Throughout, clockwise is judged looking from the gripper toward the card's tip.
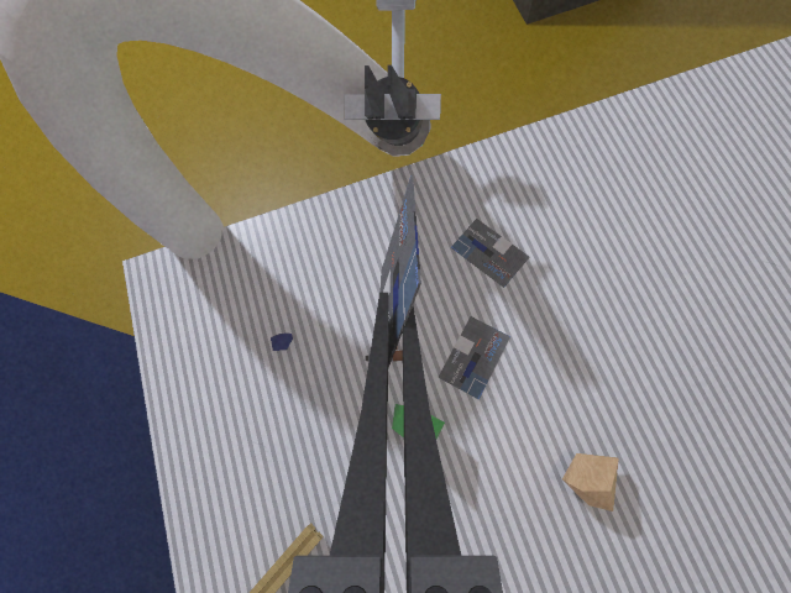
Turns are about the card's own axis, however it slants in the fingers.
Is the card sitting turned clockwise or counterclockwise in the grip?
Clockwise

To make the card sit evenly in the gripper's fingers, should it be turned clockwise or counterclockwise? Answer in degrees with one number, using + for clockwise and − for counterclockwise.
-16

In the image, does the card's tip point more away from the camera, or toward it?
Away
